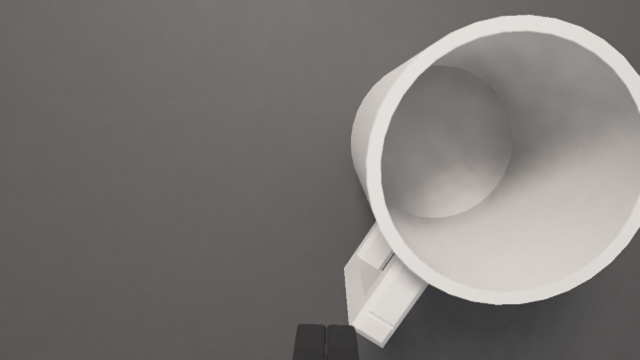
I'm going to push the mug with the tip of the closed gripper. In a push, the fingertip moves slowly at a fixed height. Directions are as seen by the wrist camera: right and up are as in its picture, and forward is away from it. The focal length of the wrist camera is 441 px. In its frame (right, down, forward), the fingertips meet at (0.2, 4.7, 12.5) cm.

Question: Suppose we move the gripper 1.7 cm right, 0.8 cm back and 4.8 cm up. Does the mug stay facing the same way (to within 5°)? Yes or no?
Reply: No

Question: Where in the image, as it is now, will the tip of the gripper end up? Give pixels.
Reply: (389, 177)

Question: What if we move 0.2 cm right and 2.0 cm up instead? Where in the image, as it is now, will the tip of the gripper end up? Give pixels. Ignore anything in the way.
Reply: (332, 276)

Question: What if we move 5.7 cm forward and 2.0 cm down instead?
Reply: (324, 342)
